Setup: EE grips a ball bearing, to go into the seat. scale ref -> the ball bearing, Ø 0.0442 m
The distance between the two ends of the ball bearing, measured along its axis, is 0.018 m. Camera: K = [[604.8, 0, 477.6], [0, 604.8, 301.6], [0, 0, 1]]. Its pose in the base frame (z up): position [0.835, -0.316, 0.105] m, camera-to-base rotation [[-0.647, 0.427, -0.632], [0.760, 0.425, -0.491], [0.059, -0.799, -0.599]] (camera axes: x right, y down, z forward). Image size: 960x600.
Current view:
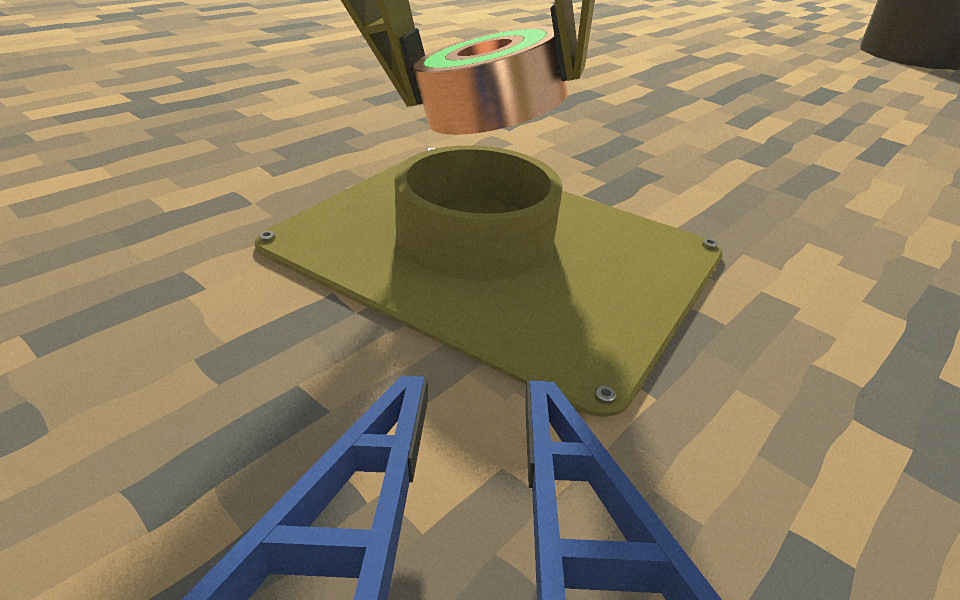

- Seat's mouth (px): (479, 178)
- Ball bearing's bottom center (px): (497, 107)
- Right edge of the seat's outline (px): (550, 183)
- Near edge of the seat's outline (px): (475, 213)
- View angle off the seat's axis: 65°
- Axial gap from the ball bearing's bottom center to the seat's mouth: 16.8 mm
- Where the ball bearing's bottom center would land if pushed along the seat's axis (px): (493, 158)
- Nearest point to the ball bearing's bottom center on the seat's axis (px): (482, 125)
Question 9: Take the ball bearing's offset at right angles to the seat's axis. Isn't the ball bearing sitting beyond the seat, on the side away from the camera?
Yes
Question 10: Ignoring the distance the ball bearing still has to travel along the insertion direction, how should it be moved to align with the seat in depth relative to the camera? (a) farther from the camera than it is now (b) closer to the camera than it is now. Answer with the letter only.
b
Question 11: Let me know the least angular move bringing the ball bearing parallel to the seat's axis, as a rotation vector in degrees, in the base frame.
[-15, -8, 0]
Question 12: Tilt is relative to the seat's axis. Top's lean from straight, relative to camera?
3° away from the camera.
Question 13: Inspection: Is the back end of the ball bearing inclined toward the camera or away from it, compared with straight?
The back end is inclined 3° away from the camera.
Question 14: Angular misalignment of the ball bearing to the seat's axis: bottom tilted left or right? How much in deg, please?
Right, 16°
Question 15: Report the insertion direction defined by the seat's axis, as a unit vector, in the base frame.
[0.00, 0.00, -1.00]
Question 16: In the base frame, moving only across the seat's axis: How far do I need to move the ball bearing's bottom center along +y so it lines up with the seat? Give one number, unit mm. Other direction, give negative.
6.7
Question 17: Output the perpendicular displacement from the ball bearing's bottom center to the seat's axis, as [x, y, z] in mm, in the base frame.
[15.1, 6.7, 0.0]
